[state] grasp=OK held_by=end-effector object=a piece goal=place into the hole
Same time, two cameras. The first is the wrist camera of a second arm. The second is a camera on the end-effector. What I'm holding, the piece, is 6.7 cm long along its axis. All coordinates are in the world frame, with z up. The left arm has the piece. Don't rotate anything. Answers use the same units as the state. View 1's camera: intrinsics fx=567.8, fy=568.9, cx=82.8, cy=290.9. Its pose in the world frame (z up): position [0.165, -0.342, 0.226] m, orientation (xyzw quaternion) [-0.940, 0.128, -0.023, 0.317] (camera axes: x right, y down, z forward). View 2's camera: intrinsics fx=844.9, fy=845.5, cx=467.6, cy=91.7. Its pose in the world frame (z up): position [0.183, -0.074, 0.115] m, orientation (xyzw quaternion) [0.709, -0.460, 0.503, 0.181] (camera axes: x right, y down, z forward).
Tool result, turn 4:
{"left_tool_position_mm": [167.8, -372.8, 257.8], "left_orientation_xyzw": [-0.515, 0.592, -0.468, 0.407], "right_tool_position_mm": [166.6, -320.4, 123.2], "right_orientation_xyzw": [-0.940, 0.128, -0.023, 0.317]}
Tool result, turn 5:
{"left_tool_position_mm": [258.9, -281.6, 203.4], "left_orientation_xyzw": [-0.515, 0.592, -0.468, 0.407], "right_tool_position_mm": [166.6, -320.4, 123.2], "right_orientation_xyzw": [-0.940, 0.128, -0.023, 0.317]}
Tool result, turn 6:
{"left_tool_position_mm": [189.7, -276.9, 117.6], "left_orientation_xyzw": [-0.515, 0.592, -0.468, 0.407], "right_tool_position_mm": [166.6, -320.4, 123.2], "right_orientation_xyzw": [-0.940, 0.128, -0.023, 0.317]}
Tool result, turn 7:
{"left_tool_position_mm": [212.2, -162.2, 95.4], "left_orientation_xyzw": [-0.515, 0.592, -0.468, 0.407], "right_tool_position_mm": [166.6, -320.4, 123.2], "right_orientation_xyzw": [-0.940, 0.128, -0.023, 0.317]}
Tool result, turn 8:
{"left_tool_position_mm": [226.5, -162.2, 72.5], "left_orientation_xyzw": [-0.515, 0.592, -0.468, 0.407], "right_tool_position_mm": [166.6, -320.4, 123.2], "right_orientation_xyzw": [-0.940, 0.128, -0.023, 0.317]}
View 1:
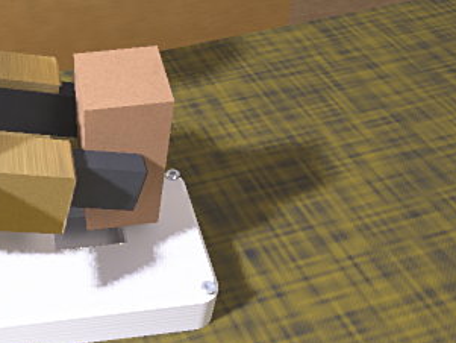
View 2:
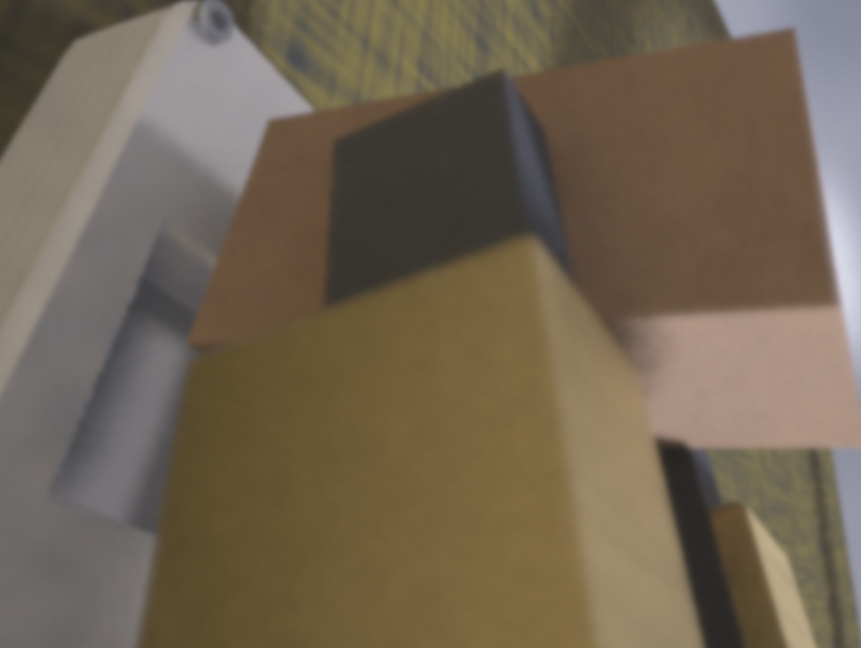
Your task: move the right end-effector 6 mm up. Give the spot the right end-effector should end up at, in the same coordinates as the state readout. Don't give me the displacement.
[166.6, -320.4, 129.2]
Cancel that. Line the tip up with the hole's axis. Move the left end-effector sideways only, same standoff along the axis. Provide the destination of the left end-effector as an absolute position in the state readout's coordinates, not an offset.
[211.6, -160.8, 72.5]
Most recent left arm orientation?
[-0.515, 0.592, -0.468, 0.407]
